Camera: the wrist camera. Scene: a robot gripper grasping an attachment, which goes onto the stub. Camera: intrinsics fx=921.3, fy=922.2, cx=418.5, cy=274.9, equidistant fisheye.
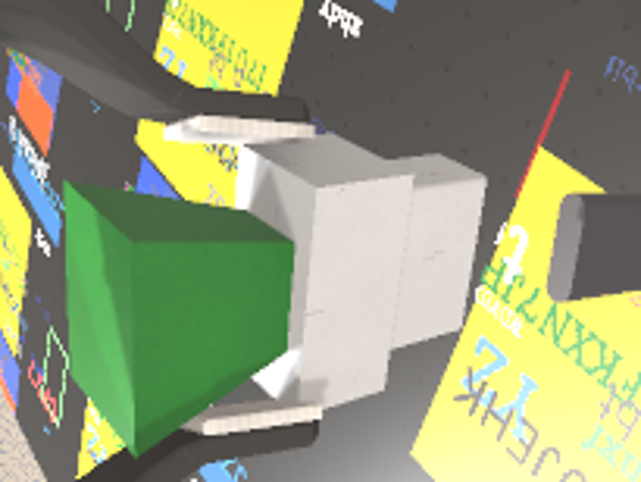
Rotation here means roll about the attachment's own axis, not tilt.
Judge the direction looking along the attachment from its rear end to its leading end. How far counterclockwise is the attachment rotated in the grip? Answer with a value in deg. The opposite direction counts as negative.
-24
